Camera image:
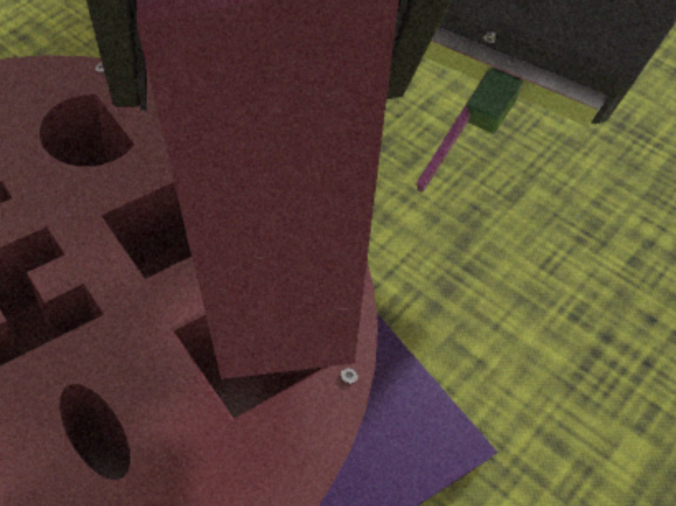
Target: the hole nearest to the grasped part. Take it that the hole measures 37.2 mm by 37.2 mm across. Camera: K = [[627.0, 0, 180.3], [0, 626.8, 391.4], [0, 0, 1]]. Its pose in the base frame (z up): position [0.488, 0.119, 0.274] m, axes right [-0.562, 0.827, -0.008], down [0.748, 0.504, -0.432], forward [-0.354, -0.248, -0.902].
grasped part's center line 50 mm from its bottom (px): (270, 176)

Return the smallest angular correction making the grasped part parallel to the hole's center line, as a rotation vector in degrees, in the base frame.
[-10, -2, 0]
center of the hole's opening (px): (250, 346)

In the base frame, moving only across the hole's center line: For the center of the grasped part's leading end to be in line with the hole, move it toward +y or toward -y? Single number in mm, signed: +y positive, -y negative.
-9

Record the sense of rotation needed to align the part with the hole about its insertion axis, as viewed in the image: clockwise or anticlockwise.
anticlockwise

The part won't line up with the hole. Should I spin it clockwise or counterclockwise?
Spin it 29° counterclockwise.
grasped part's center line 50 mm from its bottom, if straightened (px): (312, 185)
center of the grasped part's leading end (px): (279, 317)

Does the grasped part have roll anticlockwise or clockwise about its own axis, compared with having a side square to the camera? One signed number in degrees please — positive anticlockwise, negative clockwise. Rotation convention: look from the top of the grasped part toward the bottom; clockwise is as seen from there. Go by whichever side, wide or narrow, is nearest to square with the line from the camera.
3
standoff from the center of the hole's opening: 32 mm
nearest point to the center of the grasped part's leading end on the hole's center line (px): (261, 289)
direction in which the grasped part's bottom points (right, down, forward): [0.17, 0.48, 0.86]

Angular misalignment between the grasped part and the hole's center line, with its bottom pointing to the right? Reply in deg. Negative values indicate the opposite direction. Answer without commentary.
10

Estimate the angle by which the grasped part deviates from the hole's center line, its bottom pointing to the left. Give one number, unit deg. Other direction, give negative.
-10
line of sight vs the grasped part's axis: 36°
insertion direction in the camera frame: [0.01, 0.43, 0.90]

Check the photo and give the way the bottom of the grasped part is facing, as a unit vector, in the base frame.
[-0.04, 0.17, -0.98]
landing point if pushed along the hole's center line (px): (266, 371)
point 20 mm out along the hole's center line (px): (256, 312)

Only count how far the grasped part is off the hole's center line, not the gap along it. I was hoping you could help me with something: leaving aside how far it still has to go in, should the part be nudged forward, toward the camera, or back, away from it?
back

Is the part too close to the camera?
Yes.

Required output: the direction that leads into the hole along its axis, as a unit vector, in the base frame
[0.00, 0.00, -1.00]
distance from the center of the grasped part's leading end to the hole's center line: 10 mm
